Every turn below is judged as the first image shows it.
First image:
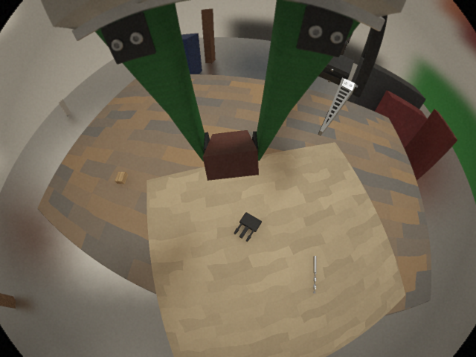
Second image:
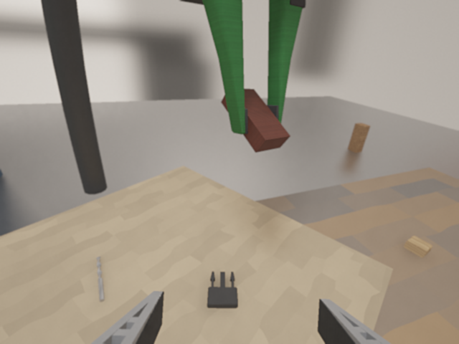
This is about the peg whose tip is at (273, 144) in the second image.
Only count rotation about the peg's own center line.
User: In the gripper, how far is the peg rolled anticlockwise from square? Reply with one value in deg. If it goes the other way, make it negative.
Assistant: 5.2
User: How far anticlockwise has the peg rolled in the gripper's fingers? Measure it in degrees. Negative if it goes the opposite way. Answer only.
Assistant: 5.2
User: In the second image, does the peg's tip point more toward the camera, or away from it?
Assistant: Toward
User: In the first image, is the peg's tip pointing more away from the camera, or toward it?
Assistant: Away
